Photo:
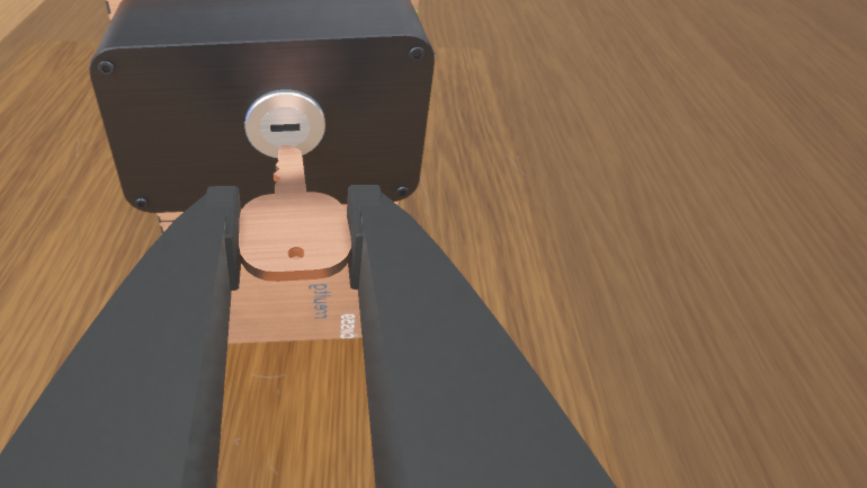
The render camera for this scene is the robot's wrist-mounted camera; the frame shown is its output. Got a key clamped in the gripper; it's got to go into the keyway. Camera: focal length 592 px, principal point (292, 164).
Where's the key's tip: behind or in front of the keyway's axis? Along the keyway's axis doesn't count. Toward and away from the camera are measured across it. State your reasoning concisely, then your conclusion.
Leading end at (285, 148), keyway at (285, 127)
Gap along the axis ≈ 4.5 mm
Pushed straight in, it lands at (285, 139)
Its miss has a component of 11.6 px away from the viewer
Scale that way ≈ 2.81 px/mm
Offset = 11.6 / 2.81 = 4.1 mm
=> Behind
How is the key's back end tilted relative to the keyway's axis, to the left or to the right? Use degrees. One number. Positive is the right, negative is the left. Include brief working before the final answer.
Leading end at (285, 148)
30 mm back along its center line: (292, 221)
If it were straight, that would be at (288, 221)
The difference has a component of 4.7 px to the right
At about 4.05 px/mm, that's 4.7 / 4.05 = 1.2 mm
Its back end leans asin(1.2 / 30) = 2° that way, so its leading end points to the left
=> 2
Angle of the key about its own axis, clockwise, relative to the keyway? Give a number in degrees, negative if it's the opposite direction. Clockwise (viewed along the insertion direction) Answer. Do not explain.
1
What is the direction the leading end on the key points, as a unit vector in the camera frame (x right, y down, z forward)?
[-0.07, -0.62, 0.78]
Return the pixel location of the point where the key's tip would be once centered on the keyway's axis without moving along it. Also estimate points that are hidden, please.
(285, 136)
